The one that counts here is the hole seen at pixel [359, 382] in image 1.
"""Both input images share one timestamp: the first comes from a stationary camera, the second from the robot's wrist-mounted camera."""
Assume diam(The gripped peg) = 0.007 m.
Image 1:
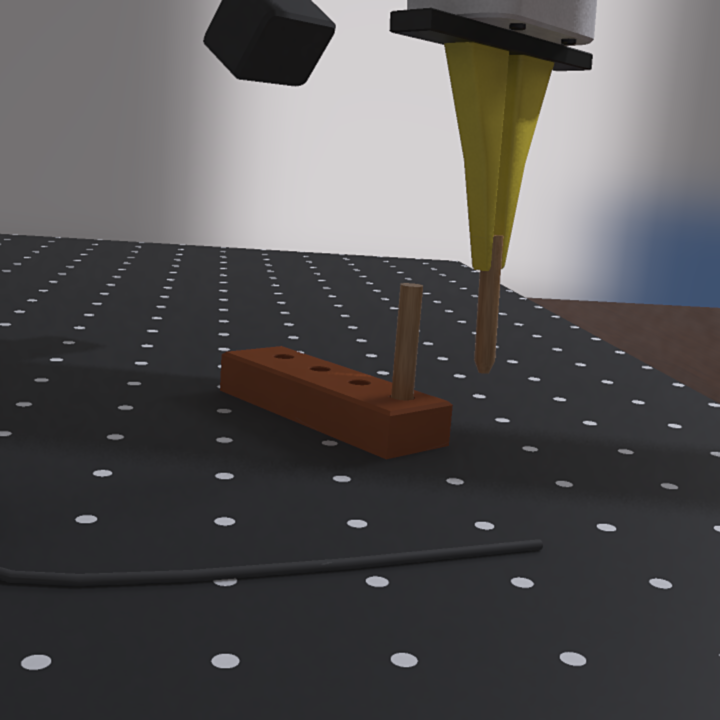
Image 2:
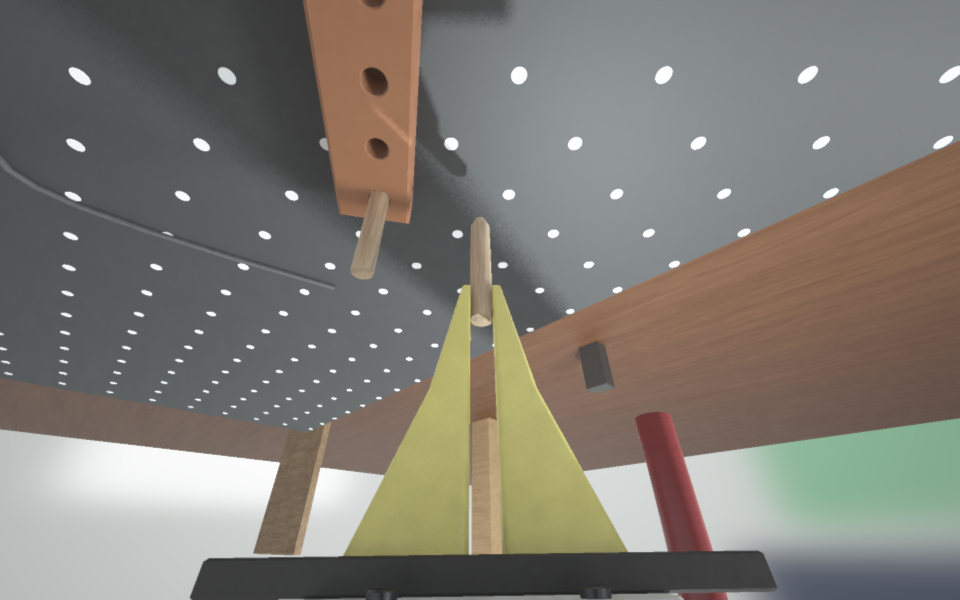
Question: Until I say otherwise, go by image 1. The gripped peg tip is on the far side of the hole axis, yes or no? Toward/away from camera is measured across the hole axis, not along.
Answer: yes

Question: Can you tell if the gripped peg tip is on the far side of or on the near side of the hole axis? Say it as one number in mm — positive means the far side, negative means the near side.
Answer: +13.6

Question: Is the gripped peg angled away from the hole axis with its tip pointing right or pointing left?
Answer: right

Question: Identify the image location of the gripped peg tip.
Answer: (483, 372)

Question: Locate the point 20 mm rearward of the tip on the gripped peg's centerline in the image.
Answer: (487, 313)

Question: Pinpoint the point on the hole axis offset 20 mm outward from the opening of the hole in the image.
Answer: (363, 322)

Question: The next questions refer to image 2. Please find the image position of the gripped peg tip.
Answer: (479, 220)

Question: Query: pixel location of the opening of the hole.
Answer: (377, 149)

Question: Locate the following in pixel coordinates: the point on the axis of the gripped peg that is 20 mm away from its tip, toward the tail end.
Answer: (480, 258)

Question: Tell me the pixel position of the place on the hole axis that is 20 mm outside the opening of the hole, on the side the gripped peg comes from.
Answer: (366, 188)

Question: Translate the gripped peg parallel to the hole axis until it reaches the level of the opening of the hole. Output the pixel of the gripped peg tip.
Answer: (479, 213)

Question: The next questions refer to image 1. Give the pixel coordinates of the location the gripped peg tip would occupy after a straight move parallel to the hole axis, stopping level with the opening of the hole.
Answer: (482, 383)
